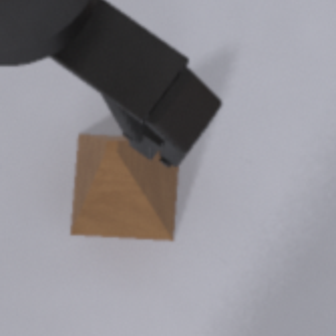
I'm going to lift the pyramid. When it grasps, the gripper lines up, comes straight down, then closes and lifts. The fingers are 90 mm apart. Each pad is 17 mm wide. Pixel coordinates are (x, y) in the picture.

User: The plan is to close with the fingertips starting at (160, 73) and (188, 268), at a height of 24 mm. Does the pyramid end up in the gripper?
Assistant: No
